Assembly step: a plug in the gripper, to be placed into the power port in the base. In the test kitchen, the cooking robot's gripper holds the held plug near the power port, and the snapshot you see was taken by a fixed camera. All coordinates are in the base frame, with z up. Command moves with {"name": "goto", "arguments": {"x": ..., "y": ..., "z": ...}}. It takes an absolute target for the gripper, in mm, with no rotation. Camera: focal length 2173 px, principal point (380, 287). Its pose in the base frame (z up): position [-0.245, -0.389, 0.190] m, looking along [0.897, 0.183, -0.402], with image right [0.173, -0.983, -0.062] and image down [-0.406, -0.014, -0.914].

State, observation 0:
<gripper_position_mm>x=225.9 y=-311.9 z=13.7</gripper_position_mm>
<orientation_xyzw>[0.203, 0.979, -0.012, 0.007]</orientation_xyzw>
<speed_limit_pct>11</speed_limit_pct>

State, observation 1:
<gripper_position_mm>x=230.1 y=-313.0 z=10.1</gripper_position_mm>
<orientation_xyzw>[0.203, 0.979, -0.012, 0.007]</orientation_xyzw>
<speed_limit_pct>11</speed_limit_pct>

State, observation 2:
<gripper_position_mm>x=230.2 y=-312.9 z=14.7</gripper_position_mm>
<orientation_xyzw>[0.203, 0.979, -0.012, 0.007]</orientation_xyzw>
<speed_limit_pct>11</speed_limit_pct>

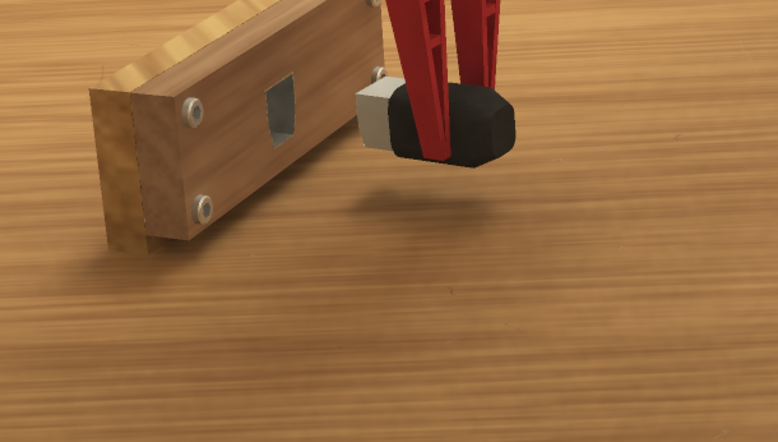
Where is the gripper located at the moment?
x=230.2 y=-312.9 z=14.7
